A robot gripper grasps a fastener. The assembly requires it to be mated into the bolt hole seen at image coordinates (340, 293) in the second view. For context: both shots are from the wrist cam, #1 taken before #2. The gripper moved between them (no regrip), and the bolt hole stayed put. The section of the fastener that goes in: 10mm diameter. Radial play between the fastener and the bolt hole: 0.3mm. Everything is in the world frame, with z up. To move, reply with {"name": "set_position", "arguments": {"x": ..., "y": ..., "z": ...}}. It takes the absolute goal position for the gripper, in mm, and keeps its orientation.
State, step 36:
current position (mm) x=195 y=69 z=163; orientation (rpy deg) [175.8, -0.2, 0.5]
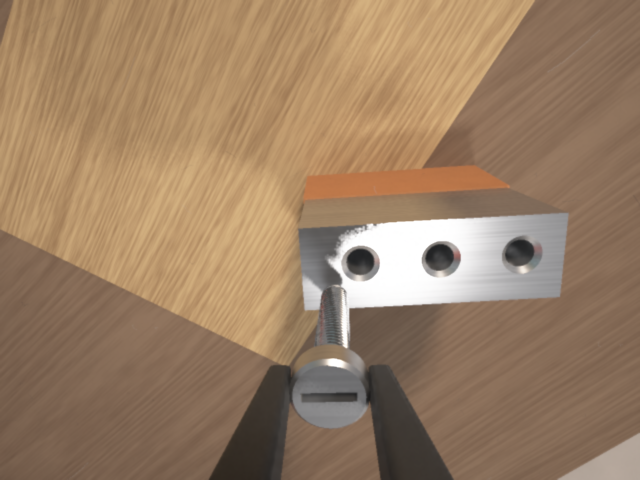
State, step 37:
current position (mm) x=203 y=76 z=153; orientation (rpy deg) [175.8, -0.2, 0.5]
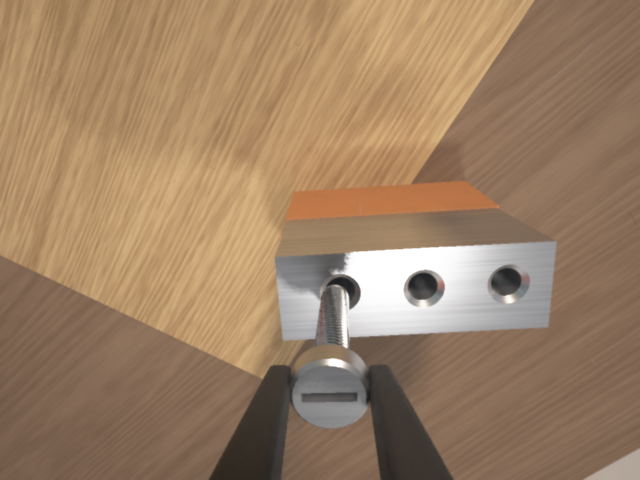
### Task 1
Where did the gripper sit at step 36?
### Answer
x=195 y=69 z=163
